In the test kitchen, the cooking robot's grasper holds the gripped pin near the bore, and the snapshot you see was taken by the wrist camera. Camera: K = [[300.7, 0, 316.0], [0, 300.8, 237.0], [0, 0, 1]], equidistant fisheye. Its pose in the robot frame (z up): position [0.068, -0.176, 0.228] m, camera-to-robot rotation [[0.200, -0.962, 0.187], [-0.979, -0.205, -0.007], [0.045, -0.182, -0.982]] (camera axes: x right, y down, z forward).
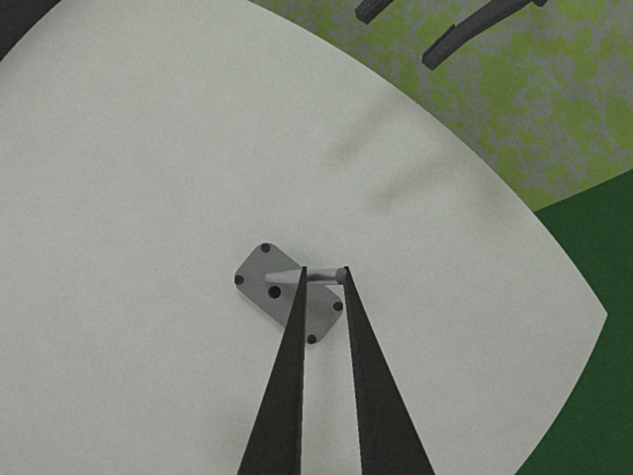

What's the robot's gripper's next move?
Tilt the gripped pin's back end 37.6° to the left, pivoting on its tip. Shift the gripped pin 2 mm to the right and 10 mm toward the bottom of the picture. Then guide it straight in.

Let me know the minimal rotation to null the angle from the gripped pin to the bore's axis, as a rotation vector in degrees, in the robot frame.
[-37, -6, 0]

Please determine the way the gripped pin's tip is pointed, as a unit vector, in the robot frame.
[-0.09, 0.60, -0.79]

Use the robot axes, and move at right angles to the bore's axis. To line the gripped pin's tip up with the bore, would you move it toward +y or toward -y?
-y

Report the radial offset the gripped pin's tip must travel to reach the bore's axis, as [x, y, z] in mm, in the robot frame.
[-9.0, -3.6, 0.0]

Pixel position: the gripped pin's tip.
[270, 277]

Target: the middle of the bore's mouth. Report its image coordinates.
[274, 292]

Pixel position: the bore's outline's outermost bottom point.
[274, 298]

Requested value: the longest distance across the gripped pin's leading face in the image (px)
13 px

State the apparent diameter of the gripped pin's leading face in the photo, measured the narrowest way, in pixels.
11 px

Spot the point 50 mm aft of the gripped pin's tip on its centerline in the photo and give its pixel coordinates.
[321, 276]

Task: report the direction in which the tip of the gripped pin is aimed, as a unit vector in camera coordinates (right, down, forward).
[-0.65, 0.11, 0.76]

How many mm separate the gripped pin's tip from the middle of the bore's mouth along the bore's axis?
Hard to tell from nearly end-on: about 0 to 18 mm. A look from the side would settle it.

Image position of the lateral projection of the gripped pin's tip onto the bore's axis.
[273, 292]

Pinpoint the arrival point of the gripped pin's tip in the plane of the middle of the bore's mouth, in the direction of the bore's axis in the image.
[272, 278]

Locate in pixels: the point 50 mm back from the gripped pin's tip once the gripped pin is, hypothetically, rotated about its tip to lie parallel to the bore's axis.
[260, 272]
